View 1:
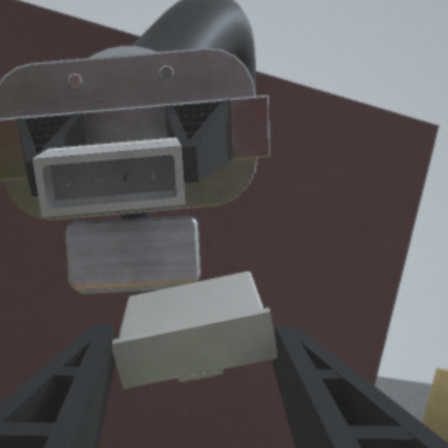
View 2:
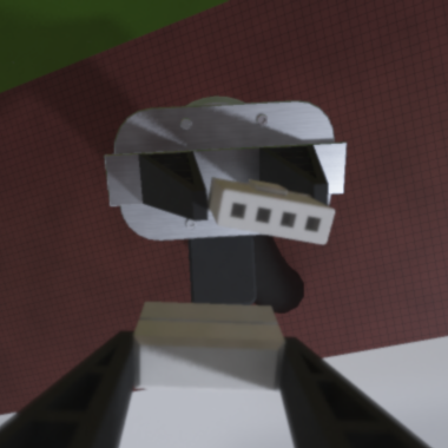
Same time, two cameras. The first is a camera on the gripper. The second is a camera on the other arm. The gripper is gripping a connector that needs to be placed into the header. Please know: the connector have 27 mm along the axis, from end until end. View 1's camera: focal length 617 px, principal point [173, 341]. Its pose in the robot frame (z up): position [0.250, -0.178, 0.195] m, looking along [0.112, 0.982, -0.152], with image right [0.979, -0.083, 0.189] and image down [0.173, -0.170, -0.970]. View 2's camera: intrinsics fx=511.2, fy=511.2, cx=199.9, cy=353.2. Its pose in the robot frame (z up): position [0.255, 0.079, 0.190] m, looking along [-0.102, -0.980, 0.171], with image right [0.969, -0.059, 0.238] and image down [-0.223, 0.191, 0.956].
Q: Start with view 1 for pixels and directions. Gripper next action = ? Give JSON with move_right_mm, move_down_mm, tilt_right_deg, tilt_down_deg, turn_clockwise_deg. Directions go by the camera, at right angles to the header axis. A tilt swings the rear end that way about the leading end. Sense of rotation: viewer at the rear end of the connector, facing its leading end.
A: {"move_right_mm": -17.1, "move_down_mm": -25.0, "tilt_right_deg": 3, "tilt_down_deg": 0, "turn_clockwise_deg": 8}
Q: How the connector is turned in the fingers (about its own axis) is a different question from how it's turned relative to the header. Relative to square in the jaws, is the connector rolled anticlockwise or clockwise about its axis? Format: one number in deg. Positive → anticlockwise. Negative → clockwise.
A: +13
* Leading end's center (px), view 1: [192, 301]
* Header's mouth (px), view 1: [110, 182]
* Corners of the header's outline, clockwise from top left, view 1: [41, 166], [174, 154], [177, 197], [48, 209]
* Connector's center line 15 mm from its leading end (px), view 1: [193, 326]
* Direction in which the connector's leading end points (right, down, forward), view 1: [0.01, -0.38, 0.92]
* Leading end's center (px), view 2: [275, 217]
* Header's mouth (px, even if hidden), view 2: [207, 327]
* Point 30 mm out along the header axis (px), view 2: [206, 292]
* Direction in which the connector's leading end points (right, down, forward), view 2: [0.05, 0.40, -0.92]
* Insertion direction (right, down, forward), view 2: [-0.01, 0.40, -0.92]
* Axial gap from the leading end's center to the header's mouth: 4.2 mm
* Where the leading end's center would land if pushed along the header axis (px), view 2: [278, 220]
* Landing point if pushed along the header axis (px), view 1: [191, 295]
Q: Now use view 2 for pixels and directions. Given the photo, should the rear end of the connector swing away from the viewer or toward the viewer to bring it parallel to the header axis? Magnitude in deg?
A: 1° away
